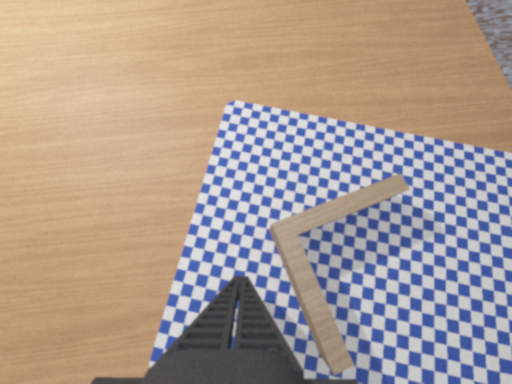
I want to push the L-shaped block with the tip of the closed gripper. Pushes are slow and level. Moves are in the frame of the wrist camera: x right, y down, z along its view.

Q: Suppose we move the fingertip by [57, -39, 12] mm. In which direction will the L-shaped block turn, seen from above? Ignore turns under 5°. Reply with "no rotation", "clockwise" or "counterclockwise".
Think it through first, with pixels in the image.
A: The push goes from [241, 280] to [311, 227].
In the image, it goes mostly right.
The center of mass is at [323, 245].
The push's line passes above the center of mass.
Pushing right, above the center of mass, turns it clockwise.
Answer: clockwise
